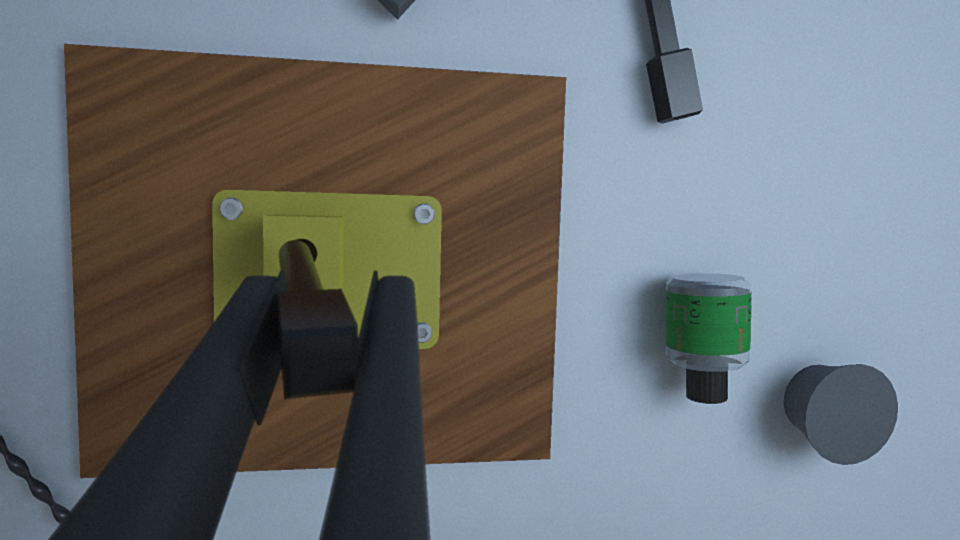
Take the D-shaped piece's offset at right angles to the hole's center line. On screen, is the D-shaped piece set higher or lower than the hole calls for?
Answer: higher

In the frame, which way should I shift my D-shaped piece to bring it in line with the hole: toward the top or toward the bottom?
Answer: bottom

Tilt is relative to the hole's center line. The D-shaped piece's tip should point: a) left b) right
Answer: b

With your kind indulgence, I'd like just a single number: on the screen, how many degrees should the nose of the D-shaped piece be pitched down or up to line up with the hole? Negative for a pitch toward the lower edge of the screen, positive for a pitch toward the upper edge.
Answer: -9°
